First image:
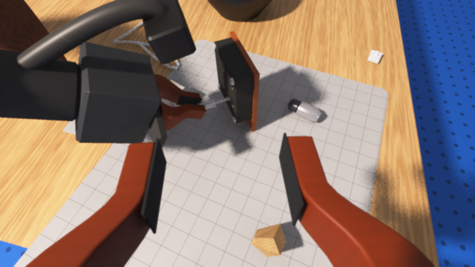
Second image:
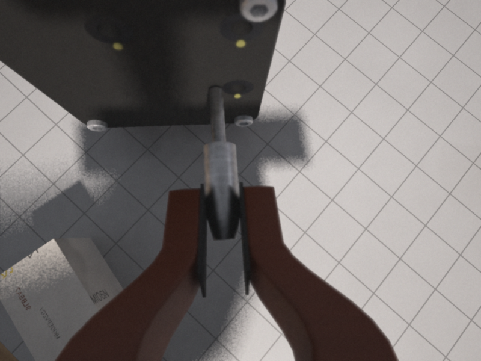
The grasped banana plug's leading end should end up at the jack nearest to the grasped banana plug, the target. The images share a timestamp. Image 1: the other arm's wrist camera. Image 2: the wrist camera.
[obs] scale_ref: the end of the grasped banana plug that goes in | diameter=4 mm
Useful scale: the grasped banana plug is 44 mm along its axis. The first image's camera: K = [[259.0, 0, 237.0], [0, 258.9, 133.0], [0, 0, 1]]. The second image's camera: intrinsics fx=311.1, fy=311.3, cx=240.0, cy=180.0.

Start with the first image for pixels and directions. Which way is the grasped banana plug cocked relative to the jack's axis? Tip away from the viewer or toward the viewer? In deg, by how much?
away, 2.8°
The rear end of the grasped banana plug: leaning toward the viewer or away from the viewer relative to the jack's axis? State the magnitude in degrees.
toward, 2.8°
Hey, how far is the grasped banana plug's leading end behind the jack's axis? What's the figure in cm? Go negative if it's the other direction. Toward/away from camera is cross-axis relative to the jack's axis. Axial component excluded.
0.30
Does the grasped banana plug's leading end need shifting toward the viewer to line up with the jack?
yes
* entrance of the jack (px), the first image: [233, 103]
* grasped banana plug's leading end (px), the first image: [230, 98]
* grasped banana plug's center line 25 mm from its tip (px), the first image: [208, 104]
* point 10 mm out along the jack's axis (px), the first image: [224, 105]
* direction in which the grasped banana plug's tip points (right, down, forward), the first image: [0.93, -0.30, 0.23]
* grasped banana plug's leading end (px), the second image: [215, 88]
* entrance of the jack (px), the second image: [237, 87]
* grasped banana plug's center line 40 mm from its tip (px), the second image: [224, 225]
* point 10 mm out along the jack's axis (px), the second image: [239, 119]
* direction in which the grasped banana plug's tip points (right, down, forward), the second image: [-0.07, -0.98, 0.21]
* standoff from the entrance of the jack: 0.08 cm
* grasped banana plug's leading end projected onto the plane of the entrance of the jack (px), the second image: [215, 86]
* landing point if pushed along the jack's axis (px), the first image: [231, 97]
